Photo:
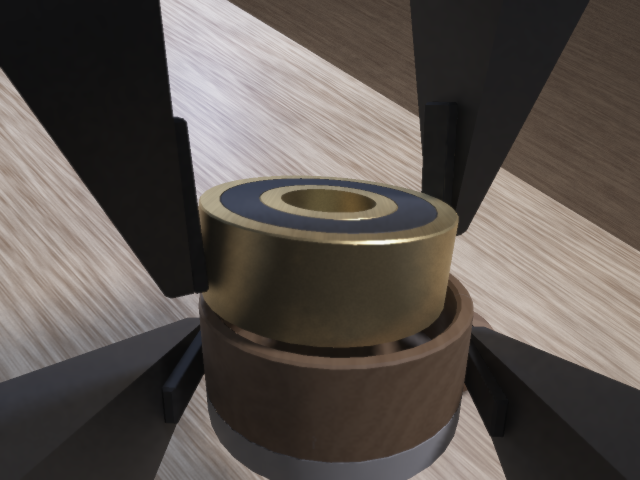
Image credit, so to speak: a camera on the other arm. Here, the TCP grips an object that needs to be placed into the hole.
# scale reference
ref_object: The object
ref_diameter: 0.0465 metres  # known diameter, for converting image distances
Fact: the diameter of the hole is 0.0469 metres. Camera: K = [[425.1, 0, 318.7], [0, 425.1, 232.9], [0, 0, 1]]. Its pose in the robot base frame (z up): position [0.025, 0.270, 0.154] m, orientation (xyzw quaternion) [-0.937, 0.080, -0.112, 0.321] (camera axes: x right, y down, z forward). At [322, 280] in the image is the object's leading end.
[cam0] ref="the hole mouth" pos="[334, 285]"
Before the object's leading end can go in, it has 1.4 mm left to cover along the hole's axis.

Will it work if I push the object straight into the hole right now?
Not yet. Swing the object's tail end 3.1 degrees to the left, pivoting on its leading end. Move the object 2.4 mm to the right and 0.5 mm further from the camera. Then slide it straight in.
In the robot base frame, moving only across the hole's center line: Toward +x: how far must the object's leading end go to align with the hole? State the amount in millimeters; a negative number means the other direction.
2.4
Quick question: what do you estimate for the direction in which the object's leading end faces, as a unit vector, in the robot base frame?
[-0.05, -0.54, -0.84]
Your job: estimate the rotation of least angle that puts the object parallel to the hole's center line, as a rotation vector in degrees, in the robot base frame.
[-1, -3, 2]
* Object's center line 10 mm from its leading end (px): [326, 232]
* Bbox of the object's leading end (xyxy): [201, 240, 443, 347]
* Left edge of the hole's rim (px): [218, 283]
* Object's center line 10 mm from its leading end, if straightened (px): [323, 232]
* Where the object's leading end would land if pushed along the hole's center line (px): [322, 286]
